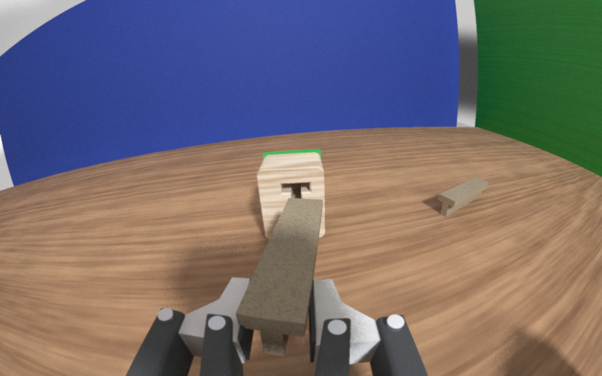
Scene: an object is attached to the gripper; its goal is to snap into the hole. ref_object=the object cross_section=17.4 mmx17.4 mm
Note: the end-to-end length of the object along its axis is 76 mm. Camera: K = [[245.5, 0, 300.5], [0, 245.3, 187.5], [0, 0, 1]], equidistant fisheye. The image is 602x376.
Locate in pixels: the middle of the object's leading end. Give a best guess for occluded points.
[305, 214]
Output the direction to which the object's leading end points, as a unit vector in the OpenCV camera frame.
[0.13, -0.34, 0.93]
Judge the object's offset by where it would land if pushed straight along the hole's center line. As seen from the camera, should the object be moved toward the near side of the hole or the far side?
far
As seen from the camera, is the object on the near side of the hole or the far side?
near
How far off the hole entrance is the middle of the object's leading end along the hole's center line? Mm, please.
27.6 mm
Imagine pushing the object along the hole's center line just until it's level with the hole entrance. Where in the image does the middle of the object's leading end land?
[304, 191]
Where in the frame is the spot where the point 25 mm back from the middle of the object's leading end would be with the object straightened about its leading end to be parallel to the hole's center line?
[306, 243]
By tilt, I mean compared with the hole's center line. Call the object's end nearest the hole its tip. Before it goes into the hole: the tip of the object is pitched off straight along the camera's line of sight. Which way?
Away from the lens
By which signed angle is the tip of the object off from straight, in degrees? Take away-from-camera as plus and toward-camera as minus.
+4°
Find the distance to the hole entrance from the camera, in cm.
15.4 cm
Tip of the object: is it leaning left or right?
Right.
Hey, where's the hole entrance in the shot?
[296, 196]
